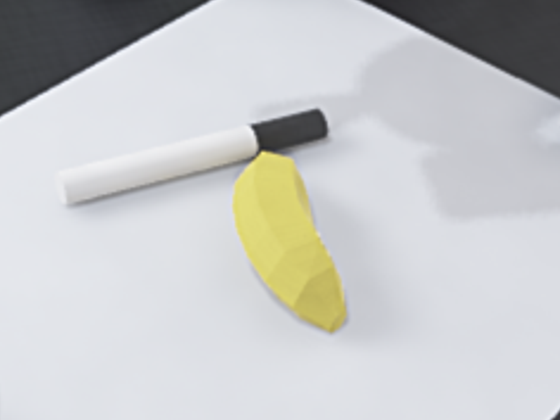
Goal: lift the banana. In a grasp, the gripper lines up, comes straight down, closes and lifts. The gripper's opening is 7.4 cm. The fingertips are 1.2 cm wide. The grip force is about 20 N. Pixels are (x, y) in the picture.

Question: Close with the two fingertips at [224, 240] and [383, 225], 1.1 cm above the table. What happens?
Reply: It's held firmly, and lifts cleanly.
